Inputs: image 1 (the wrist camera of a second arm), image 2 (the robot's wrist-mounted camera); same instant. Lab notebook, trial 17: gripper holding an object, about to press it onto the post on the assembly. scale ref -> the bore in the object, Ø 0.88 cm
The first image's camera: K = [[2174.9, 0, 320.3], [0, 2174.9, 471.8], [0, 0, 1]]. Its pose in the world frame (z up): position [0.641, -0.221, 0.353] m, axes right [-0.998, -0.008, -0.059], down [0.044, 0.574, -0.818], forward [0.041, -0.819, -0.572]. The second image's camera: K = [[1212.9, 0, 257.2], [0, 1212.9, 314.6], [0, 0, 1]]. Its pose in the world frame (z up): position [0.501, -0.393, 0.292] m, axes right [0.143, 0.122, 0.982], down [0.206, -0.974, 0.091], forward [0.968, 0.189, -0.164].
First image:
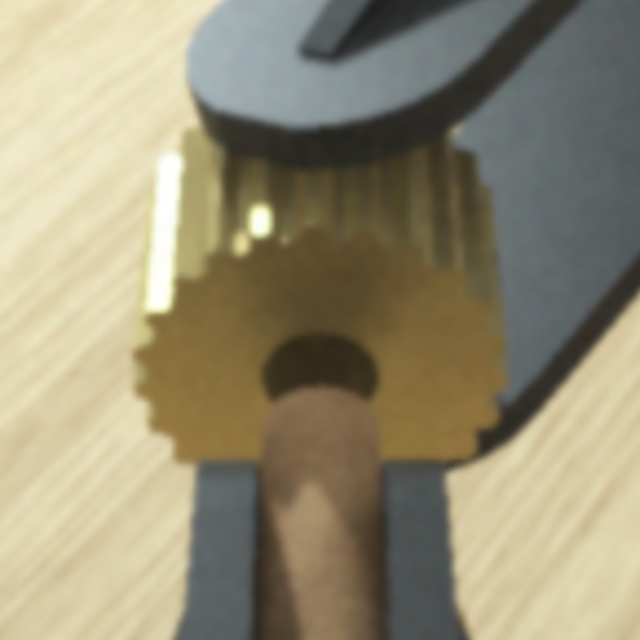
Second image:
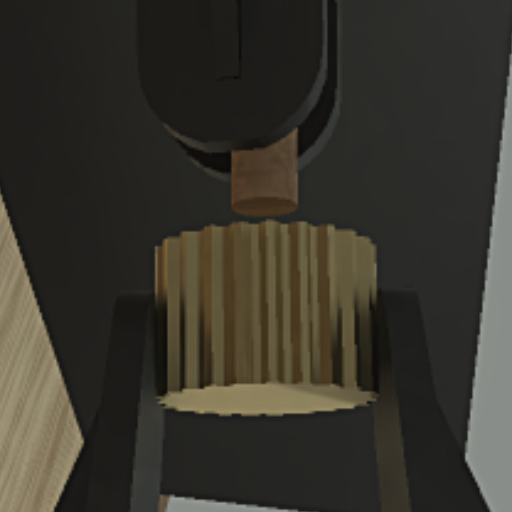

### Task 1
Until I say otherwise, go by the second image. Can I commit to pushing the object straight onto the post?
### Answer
Yes. It's lined up and straight, so slide it straight on.
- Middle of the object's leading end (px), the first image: (320, 378)
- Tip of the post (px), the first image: (320, 432)
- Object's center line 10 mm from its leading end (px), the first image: (320, 293)
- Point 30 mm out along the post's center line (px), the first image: (320, 186)
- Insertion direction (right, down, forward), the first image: [0.00, 0.68, -0.73]
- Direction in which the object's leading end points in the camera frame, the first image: [0.00, 0.68, -0.73]
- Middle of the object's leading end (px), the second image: (265, 252)
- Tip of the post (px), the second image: (264, 206)
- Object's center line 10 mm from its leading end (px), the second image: (266, 329)
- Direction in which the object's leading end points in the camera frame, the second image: [-0.02, -0.98, 0.21]
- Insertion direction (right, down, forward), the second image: [-0.01, -0.98, 0.21]
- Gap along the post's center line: 6.0 mm
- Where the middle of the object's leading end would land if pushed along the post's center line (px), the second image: (264, 207)
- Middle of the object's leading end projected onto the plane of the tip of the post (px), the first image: (320, 432)
